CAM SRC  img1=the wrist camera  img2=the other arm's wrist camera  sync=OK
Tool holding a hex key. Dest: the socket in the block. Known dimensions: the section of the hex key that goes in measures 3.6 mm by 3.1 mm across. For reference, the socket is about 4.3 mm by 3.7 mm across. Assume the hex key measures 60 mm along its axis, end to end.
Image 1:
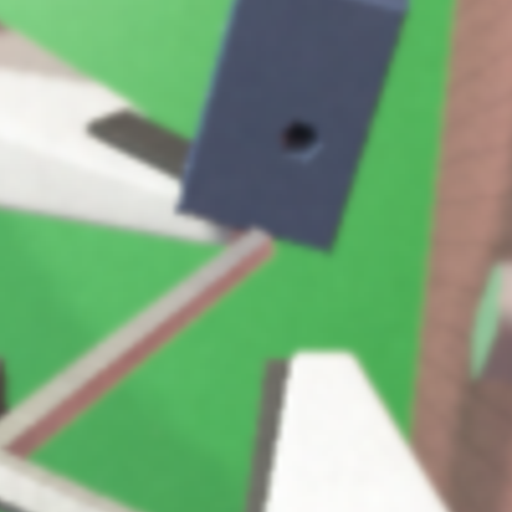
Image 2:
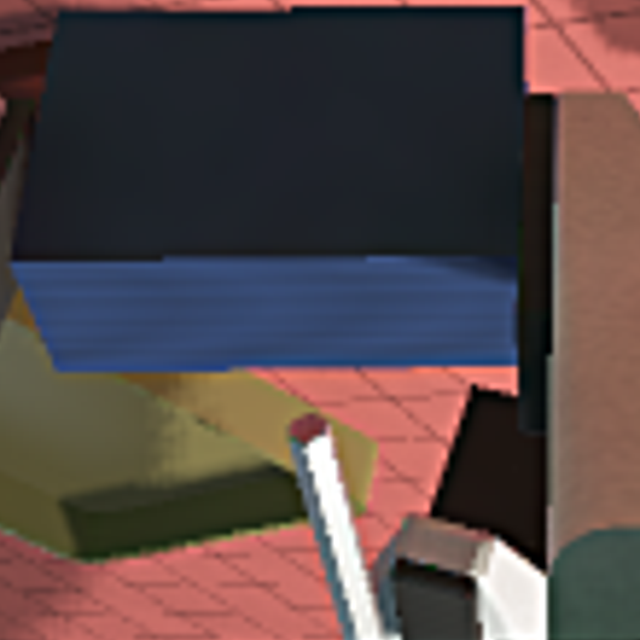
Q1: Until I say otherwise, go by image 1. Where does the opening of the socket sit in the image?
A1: x=300, y=140
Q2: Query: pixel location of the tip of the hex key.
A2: x=258, y=246
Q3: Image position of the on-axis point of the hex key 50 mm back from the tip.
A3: x=28, y=427
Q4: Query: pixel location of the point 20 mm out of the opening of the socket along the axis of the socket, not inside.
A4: x=290, y=217
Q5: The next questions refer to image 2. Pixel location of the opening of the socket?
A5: x=269, y=222
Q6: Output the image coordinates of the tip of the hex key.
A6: x=307, y=427
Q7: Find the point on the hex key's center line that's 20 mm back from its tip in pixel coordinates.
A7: x=350, y=587
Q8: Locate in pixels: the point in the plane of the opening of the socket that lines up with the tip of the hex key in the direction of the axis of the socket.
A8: x=267, y=257
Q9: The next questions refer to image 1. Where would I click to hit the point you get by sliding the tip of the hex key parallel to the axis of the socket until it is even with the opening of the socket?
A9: x=276, y=133
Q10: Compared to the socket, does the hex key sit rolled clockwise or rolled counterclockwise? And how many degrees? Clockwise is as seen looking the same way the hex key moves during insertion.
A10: Hard to tell from this view: somewhere between 8.0° clockwise and 21.0° counterclockwise. A closer look or another angle would help.
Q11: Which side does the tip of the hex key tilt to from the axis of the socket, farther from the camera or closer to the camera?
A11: farther
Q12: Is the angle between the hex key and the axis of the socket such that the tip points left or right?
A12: right
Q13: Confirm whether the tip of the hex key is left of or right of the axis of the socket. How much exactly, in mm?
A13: left, 3 mm
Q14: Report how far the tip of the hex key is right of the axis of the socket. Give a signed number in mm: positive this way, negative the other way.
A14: -3
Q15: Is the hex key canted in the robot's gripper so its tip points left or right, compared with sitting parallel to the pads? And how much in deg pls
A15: right, 14.4°
